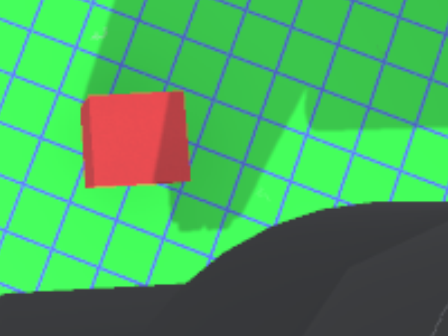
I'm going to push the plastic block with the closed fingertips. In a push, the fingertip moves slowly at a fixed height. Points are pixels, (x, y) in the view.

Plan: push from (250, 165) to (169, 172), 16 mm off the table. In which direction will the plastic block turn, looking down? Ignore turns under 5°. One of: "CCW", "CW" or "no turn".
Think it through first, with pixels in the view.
In the view, it goes mostly left.
The center of mass is at (131, 142).
The push's line passes below the center of mass.
Pushing left, below the center of mass, turns it clockwise.
Answer: CW
